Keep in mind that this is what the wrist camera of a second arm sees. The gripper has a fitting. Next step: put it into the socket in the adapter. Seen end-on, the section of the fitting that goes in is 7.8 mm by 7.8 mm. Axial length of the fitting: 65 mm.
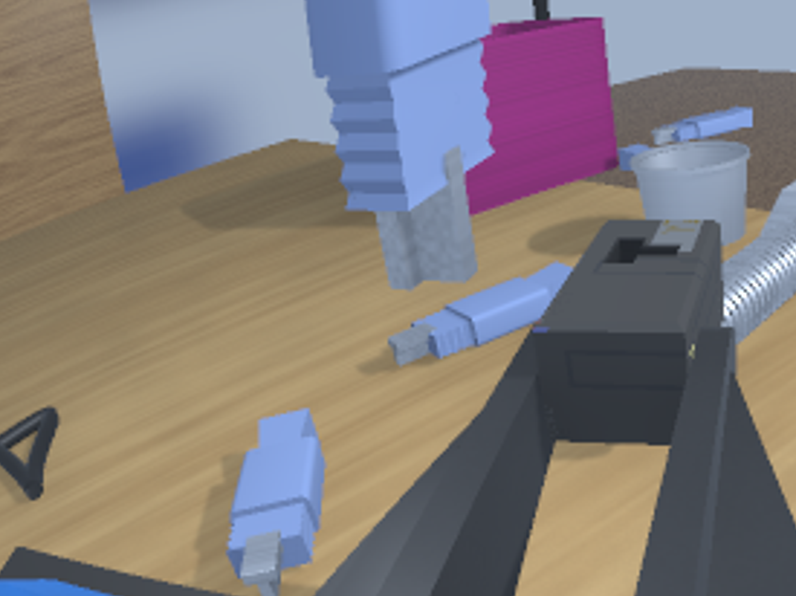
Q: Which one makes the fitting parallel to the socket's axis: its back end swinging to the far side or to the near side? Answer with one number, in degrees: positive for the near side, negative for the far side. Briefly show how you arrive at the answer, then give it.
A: If it were straight, the fitting would be seen about 69° from end-on
It's seen about 68° from end-on
Its back end leans 69 - 68 = 1° to the near side, so its tip points to the far side
Answer: -1
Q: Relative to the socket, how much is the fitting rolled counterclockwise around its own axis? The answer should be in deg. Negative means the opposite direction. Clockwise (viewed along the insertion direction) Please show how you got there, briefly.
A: Across its tip, its midline runs from (409, 273) to (472, 277)
Matched to the socket, that would run from (407, 275) to (474, 275)
So it's rolled about 7° clockwise
Answer: -7
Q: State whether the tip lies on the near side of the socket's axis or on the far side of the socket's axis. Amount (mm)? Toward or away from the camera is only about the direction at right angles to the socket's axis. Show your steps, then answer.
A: Tip at (440, 275), socket at (644, 250)
Gap along the axis ≈ 9.3 mm
Pushed straight in, it lands at (454, 355)
Its miss has a component of 80.1 px to the near side
Scale that way ≈ 3.27 px/mm
Offset = 80.1 / 3.27 = 24.5 mm
Answer: near side, 24.5 mm
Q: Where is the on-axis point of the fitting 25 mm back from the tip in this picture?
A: (405, 35)
